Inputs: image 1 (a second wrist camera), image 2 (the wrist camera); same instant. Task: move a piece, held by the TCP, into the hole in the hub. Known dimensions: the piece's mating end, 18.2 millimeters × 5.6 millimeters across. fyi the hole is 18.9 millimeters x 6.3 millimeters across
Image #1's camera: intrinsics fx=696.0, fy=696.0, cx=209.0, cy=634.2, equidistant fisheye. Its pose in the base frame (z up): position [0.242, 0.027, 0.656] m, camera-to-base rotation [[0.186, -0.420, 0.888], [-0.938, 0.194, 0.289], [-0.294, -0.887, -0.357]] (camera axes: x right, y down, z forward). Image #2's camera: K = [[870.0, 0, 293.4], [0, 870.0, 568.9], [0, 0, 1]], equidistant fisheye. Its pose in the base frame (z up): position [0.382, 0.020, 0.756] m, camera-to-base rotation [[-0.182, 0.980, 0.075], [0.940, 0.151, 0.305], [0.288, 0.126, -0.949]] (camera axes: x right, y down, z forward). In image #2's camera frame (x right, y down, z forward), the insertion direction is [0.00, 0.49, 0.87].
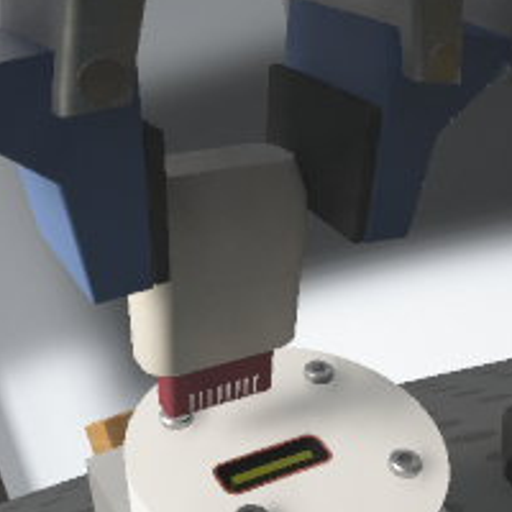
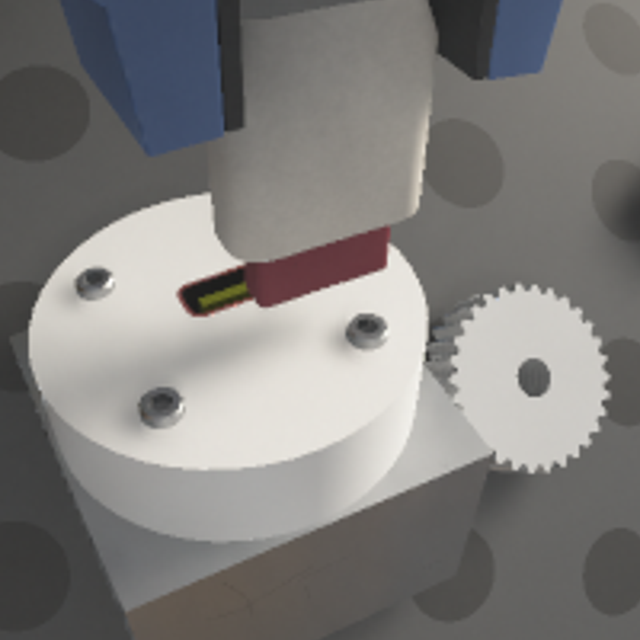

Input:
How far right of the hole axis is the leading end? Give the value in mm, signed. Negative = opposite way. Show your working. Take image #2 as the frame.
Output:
Leading end at (317, 275), hole at (248, 281)
Gap along the axis ≈ 7.8 mm
Pushed straight in, it lands at (316, 319)
Its miss has a component of 67.1 px right
Scale that way ≈ 7.34 px/mm
Offset = 67.1 / 7.34 = 9.1 mm
Answer: 9.1

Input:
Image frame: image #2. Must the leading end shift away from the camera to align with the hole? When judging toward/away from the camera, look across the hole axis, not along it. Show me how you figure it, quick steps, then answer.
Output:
Image #2: leading end at (317, 275), hole at (248, 281)
Image #1: leading end at (215, 394), hole at (273, 462)
Let g be the gap along the axis, d the offset away from image #2's camera, and s the offset to the right in image #2
s ≈ 9.1 mm
In image #2 it looks 0.3 mm out along the axis: 0.75 g + 0.66 d - 0.03 s = 0.3
In image #1 it looks 10.1 mm out along the axis: 0.71 g - 0.7 d - 0.1 s = 10.1
Solving: g = 7.7 mm, d = -7.9 mm
Answer: Yes

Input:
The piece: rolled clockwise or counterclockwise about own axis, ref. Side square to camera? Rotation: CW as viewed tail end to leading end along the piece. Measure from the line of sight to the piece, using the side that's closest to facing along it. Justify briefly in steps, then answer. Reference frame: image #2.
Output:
Across its leading end, its midline runs from (251, 298) to (379, 256)
Square to the camera, that would run from (245, 275) to (389, 278)
So it's rolled about 28° counterclockwise
Answer: Counterclockwise
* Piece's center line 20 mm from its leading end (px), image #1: (216, 286)
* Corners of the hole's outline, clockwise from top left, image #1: (212, 468), (312, 434), (333, 457), (230, 494)
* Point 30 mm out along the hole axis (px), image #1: (287, 305)
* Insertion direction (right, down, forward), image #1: [0.00, 0.51, 0.86]
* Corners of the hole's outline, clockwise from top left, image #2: (177, 290), (298, 249), (319, 274), (194, 317)
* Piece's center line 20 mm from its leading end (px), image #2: (319, 147)
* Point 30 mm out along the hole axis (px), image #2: (238, 96)
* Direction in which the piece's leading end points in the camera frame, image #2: [0.01, 0.47, 0.88]
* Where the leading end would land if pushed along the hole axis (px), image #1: (215, 430)

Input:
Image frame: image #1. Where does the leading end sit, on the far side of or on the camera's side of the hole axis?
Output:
Far side

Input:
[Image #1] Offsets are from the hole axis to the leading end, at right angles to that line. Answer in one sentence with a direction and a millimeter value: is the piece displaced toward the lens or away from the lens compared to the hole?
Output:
It is displaced 7.1 mm away from the lens.
